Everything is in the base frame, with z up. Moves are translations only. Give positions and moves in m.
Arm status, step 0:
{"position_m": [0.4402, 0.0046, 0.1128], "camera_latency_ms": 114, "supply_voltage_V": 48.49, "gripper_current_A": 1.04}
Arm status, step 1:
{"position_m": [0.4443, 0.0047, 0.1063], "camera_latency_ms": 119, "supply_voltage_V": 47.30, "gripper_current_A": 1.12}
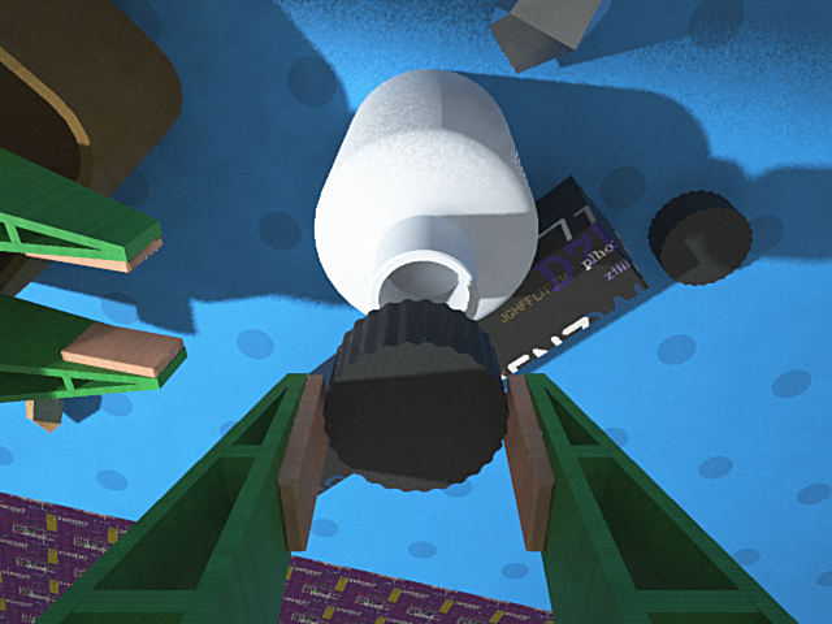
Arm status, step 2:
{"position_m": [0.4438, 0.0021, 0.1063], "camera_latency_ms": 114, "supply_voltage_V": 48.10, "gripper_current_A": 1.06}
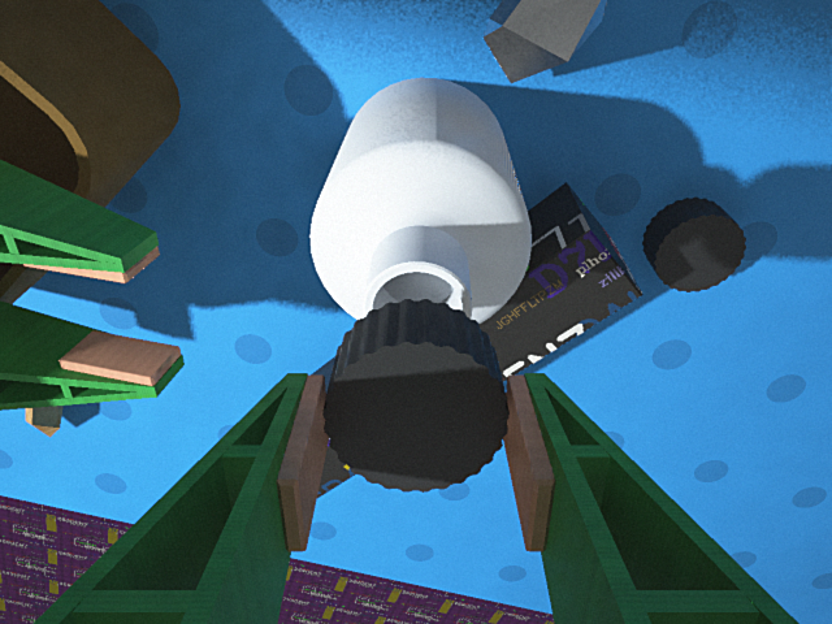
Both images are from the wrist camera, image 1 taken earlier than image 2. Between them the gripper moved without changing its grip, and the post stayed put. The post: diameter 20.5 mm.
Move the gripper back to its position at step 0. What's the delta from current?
[-0.0036, 0.0025, 0.0065]
